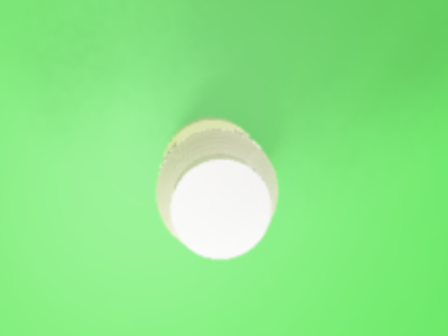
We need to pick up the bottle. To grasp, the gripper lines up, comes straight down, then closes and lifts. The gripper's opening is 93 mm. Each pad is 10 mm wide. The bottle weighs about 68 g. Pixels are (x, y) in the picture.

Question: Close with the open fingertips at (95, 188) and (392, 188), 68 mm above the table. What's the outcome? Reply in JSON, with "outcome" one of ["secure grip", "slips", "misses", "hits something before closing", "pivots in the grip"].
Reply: {"outcome": "secure grip"}
